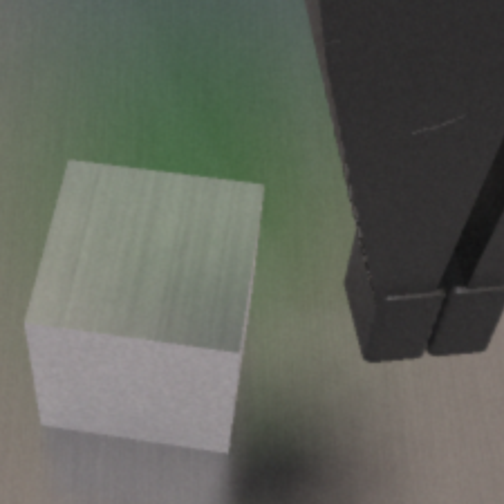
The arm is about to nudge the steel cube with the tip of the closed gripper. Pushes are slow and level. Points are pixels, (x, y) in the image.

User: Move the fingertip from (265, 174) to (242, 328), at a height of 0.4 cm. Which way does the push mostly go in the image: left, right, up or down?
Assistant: down

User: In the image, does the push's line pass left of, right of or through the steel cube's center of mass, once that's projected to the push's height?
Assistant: Right of it

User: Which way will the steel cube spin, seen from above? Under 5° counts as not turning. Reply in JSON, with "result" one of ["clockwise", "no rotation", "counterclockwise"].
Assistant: {"result": "clockwise"}
